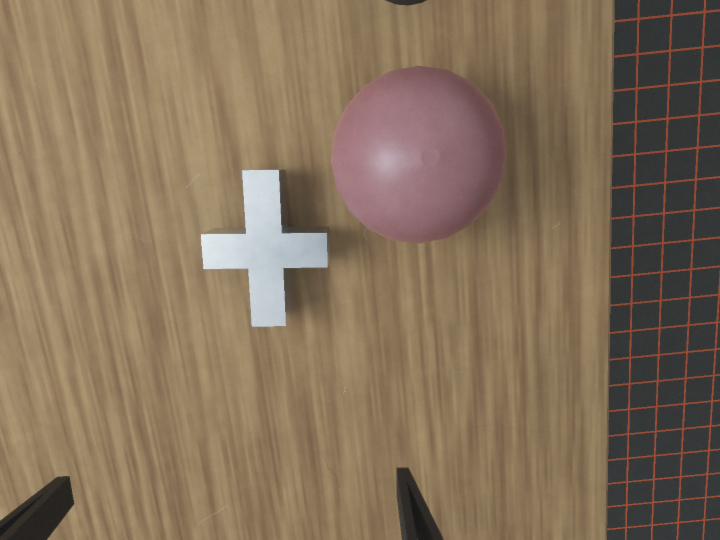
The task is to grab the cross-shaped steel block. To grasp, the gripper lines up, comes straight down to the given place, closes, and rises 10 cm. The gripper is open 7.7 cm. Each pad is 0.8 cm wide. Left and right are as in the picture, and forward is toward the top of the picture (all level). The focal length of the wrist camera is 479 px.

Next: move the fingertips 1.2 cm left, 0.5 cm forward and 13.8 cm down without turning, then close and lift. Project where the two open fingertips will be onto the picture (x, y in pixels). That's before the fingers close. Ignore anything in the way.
(200, 304) and (349, 301)

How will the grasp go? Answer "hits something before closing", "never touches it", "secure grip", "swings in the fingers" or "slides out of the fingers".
secure grip
